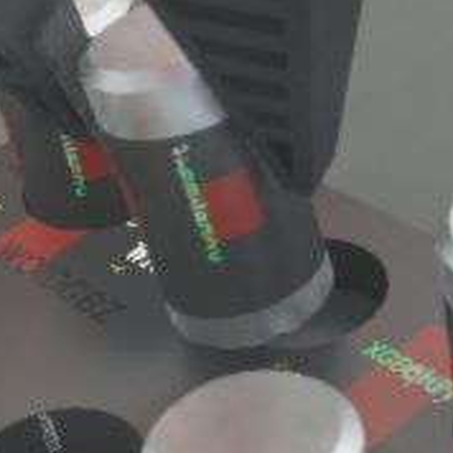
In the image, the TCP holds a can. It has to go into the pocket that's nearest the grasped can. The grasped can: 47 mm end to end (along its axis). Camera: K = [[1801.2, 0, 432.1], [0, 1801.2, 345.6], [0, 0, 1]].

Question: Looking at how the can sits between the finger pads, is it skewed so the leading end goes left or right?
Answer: Right
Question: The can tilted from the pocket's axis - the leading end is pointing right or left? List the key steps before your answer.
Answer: Leading end at x=256, y=304
30 mm back along its center line: x=199, y=137
If it were straight, that would be at x=222, y=142
The difference has a component of 22.0 px left
At about 7.04 px/mm, that's 22.0 / 7.04 = 3.1 mm
Its back end leans asin(3.1 / 30) = 6° that way, so its leading end points right
Answer: Right
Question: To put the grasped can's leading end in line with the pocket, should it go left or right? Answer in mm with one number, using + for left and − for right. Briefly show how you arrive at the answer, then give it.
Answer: Leading end at x=256, y=304, pocket at x=302, y=291
Gap along the axis ≈ 2.9 mm
Pushed straight in, it lands at x=259, y=319
Its miss has a component of 48.1 px left
Scale that way ≈ 6.46 px/mm
Offset = 48.1 / 6.46 = 7.4 mm
Answer: -7.4
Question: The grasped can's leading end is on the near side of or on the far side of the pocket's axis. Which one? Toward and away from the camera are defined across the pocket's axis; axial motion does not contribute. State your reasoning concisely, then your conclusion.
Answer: Leading end at x=256, y=304, pocket at x=302, y=291
Gap along the axis ≈ 2.9 mm
Pushed straight in, it lands at x=259, y=319
Its miss has a component of 19.4 px to the near side
Scale that way ≈ 4.03 px/mm
Offset = 19.4 / 4.03 = 4.8 mm
Answer: Near side
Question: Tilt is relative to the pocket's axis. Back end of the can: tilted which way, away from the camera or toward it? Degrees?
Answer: Away from the camera, 5°
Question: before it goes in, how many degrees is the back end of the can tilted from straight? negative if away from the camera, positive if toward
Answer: -5°
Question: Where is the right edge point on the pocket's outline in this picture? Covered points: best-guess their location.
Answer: x=387, y=274
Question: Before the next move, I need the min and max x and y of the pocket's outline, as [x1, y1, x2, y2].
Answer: [217, 237, 388, 348]
